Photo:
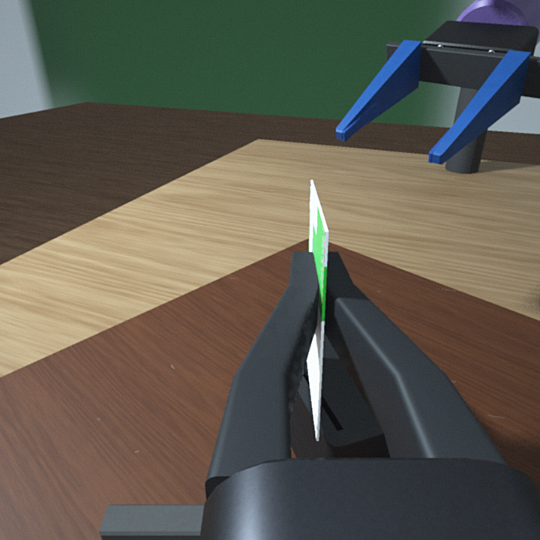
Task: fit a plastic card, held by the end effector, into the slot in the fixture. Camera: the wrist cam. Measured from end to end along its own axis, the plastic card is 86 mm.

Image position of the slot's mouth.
(311, 384)

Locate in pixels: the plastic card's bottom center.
(311, 392)

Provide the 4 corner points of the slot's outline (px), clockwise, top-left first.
(286, 348), (291, 347), (343, 429), (337, 431)

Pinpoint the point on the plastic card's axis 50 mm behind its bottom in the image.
(315, 291)

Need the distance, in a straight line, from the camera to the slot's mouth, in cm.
21.1 cm

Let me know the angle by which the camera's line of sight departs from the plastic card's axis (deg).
48°

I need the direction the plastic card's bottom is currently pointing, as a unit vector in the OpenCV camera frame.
[0.02, 0.89, 0.45]

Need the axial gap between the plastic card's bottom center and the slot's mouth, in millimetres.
2.5 mm

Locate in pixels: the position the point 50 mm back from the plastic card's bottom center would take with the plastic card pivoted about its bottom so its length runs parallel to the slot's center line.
(317, 293)

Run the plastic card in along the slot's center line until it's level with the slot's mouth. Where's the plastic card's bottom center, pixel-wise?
(311, 396)

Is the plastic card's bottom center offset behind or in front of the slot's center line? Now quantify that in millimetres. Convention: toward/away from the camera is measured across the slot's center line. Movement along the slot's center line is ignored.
in front, 7.6 mm

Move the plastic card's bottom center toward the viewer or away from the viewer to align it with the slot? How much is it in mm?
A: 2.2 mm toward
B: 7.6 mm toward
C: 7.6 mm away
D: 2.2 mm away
C

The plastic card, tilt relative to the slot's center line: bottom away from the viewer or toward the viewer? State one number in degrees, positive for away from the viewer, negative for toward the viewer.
-1

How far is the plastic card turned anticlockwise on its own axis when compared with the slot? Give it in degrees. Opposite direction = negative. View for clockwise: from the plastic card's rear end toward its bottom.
-20
